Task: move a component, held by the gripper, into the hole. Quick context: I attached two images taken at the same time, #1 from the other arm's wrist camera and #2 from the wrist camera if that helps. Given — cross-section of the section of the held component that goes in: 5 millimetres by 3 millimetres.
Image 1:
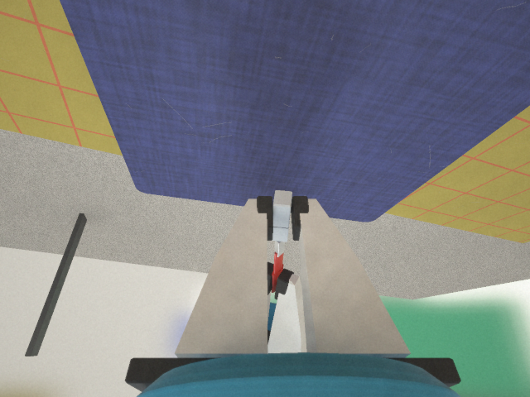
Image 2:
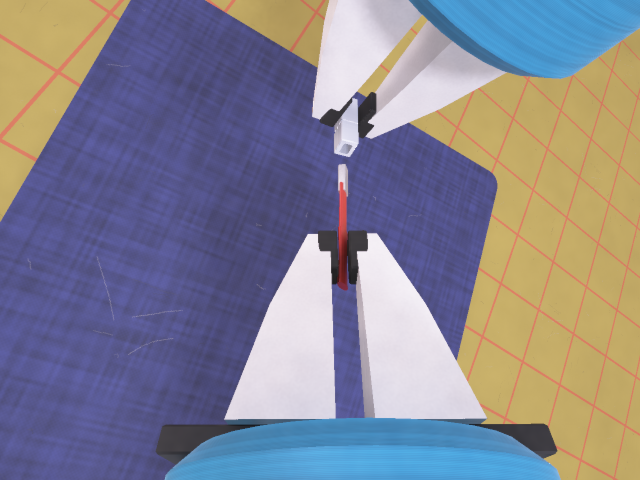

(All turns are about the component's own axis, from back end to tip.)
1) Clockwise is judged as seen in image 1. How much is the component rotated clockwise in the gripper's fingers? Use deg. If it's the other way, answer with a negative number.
17
